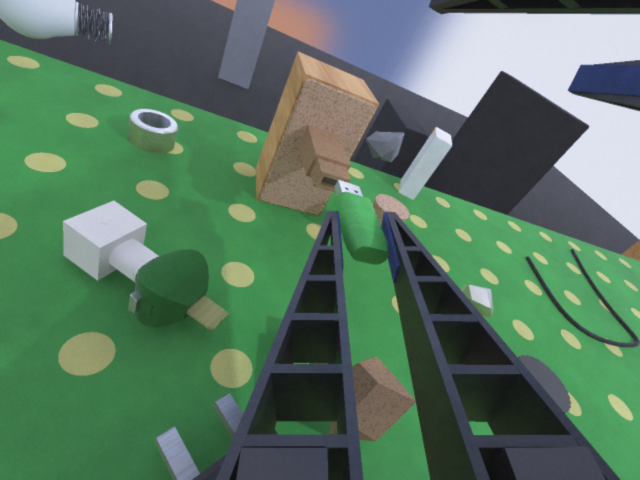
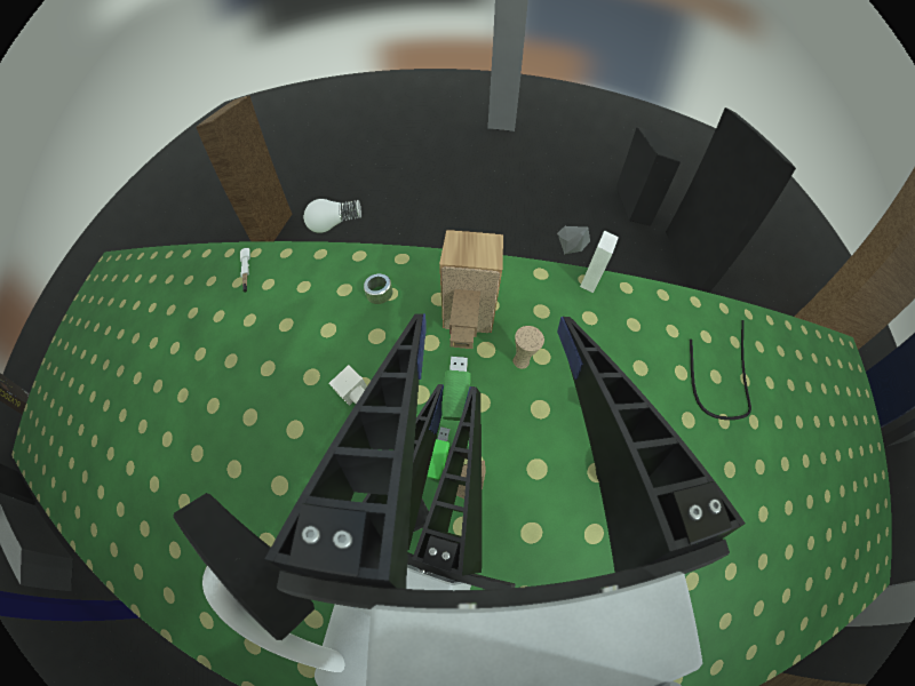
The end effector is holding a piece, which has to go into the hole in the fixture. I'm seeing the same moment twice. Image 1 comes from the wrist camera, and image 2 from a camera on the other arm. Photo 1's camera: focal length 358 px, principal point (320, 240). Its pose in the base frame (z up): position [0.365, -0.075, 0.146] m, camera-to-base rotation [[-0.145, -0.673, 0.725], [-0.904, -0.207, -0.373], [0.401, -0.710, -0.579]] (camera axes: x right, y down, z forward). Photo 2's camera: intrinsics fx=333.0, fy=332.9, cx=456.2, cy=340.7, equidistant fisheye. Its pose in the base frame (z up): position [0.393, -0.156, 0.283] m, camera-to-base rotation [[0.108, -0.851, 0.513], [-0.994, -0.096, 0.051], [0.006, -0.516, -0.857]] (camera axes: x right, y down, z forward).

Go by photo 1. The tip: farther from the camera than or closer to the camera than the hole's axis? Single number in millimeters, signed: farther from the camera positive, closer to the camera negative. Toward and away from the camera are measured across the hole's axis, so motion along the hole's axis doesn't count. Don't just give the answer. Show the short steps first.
Photo 1: tip at (346, 186), hole at (332, 183)
Photo 2: tip at (459, 358), hole at (461, 344)
Let g be the gap along the axis, d the offset away from photo 1's camera, and s the offset to the right in photo 1
s ≈ 6.5 mm
In photo 1 it looks 3.6 mm out along the axis: 0.58 g + 0.82 d - 0.02 s = 3.6
In photo 2 it looks 9.8 mm out along the axis: 0.86 g + 0.37 d - 0.35 s = 9.8
Solving: g = 17.4 mm, d = -7.7 mm
So: -7.7

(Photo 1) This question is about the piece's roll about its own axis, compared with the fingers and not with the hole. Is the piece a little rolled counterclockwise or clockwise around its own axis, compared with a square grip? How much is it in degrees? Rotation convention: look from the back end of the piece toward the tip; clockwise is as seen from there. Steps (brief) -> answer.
Across its tip, its midline runs from (336, 183) to (357, 189)
Square in the fingers, that would run from (334, 187) to (358, 185)
So it's rolled about 25° clockwise
So: 25° clockwise
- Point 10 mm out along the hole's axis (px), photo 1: (335, 194)
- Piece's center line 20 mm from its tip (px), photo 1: (356, 213)
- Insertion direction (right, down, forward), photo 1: [-0.15, -0.67, 0.73]
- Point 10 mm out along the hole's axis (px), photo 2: (460, 356)
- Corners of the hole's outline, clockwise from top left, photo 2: (453, 342), (469, 344), (469, 347), (453, 345)
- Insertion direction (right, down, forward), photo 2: [0.11, -0.85, 0.51]
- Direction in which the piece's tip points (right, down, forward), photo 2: [0.07, -0.88, 0.48]
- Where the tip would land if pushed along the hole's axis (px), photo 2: (461, 338)
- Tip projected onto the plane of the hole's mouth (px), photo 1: (340, 167)

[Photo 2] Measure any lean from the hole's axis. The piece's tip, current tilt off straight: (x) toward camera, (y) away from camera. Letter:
x

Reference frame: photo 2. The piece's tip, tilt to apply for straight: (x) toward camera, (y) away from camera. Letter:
y
